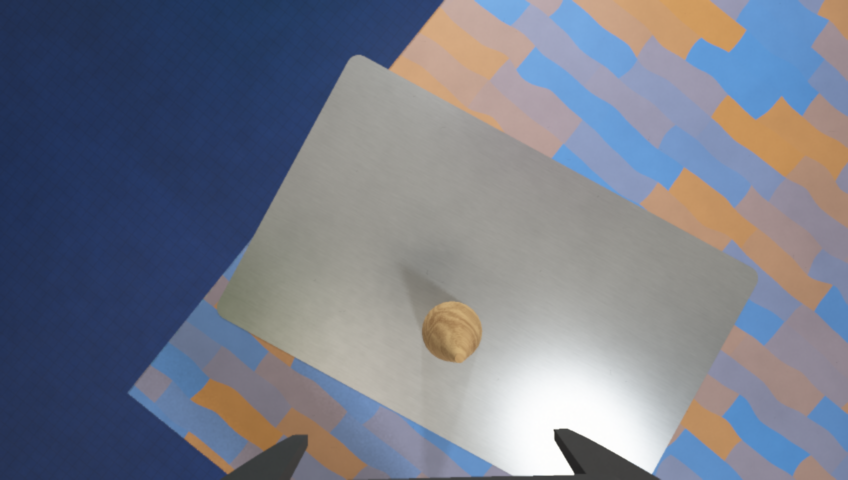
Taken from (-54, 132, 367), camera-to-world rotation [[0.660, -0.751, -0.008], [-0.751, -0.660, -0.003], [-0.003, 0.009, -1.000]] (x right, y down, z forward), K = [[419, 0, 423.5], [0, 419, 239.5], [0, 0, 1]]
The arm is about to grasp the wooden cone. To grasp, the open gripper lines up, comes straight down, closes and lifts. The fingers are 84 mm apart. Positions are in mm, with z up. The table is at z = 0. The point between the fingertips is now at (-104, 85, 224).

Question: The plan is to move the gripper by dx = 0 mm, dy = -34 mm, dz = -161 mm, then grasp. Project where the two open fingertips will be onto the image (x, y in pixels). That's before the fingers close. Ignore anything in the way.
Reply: (405, 362) and (521, 359)

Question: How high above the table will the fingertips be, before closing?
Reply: 63 mm

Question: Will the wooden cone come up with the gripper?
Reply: No

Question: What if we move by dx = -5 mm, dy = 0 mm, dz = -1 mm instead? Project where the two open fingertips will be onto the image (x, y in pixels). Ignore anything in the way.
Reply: (299, 449) and (542, 443)

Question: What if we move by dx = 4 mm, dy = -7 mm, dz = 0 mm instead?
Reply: (330, 445) and (575, 439)
